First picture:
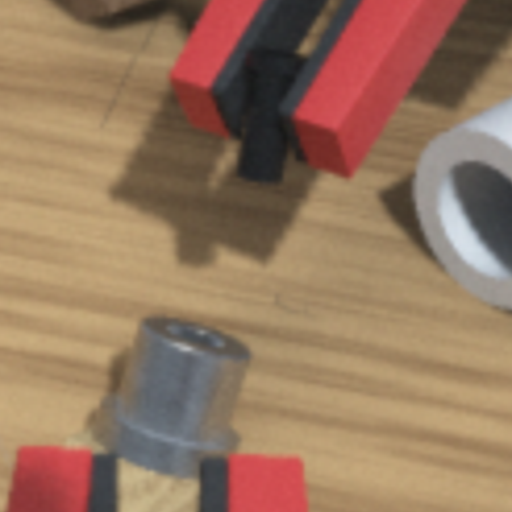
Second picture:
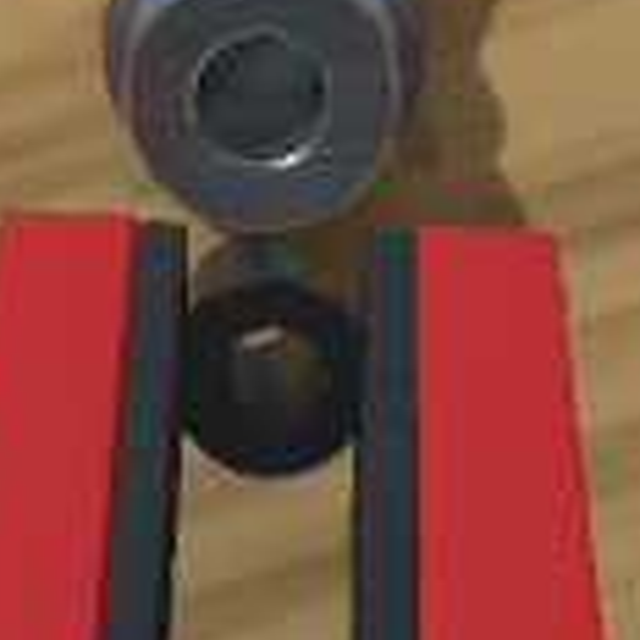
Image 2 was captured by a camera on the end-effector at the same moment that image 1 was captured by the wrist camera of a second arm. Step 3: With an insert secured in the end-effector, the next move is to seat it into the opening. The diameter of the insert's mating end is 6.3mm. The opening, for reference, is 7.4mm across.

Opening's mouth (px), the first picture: (196, 335)
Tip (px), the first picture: (258, 177)
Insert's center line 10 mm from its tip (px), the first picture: (272, 102)
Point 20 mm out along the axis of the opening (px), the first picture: (240, 191)
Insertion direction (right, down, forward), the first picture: [-0.27, 0.93, 0.26]
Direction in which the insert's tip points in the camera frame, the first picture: [-0.15, 0.93, 0.33]
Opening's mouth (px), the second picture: (260, 100)
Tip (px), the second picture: (251, 299)
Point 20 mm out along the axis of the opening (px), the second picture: (254, 206)
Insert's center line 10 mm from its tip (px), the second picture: (263, 346)
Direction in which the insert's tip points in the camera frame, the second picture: [-0.06, -0.12, 0.99]
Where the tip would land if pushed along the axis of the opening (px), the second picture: (258, 171)
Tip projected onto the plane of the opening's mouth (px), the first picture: (210, 333)
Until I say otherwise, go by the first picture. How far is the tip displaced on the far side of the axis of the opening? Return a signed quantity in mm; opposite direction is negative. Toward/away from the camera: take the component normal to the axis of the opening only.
4
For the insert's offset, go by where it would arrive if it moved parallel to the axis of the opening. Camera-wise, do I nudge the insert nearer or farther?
nearer
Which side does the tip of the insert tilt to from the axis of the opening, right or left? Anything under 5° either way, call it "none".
Right
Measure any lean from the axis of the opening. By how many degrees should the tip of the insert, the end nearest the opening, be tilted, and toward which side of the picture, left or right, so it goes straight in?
7° to the left
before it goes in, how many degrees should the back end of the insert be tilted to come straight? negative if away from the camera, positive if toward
-5°
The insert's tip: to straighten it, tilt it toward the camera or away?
Toward, by 5°.
